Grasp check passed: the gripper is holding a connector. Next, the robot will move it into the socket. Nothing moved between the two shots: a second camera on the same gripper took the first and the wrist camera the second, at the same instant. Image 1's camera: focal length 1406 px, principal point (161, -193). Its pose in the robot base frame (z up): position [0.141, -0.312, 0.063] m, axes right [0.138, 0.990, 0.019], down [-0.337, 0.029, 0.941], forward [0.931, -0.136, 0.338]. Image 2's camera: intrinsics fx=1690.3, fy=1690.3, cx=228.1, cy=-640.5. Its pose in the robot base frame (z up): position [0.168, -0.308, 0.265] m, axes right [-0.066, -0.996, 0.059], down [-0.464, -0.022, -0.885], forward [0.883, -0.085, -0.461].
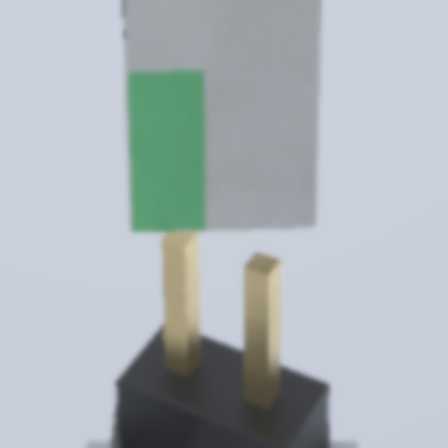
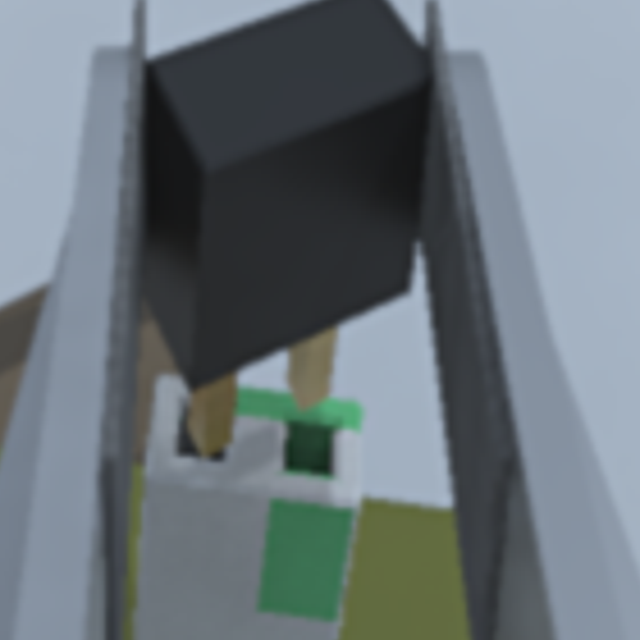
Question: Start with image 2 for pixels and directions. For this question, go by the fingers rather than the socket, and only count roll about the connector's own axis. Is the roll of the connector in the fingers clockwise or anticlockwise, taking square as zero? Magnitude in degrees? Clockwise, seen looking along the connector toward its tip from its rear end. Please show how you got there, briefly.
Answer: Across its tip, its midline runs from (195, 442) to (321, 383)
Square in the fingers, that would run from (188, 410) to (330, 414)
So it's rolled about 26° anticlockwise
=> anticlockwise, 26°
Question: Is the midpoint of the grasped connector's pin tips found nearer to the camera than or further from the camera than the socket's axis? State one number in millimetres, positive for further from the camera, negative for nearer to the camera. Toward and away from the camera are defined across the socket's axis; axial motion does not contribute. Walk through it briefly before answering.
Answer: Image 2: tip at (259, 412), socket at (256, 436)
Image 1: tip at (220, 248), socket at (220, 205)
Let g be the gap along the axis, d the offset away from image 2's camera, and s the offset to the right in image 2
s ≈ 0.0 mm
In image 2 it looks 1.5 mm out along the axis: 0.5 g + 0.86 d = 1.5
In image 1 it looks 3.6 mm out along the axis: 0.81 g - 0.58 d + 0.05 s = 3.6
Solving: g = 4.0 mm, d = -0.6 mm
=> -0.6
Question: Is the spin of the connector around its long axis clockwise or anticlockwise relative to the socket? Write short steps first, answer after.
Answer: Across its tip, its midline runs from (195, 442) to (321, 383)
Matched to the socket, that would run from (188, 403) to (330, 421)
So it's rolled about 32° anticlockwise
=> anticlockwise
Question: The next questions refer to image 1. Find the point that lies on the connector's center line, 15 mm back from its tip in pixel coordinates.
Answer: (222, 387)
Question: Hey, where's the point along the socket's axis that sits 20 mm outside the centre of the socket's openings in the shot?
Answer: (221, 393)
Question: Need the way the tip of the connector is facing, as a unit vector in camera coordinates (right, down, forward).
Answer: [-0.03, -0.94, -0.35]
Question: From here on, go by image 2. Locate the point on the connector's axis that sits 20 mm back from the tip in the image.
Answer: (277, 232)
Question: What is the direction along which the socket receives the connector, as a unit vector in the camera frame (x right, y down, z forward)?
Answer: [-0.06, 0.89, 0.46]
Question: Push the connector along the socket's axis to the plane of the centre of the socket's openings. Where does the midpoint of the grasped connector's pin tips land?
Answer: (255, 444)
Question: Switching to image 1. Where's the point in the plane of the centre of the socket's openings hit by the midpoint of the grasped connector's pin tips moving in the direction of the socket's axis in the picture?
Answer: (220, 209)
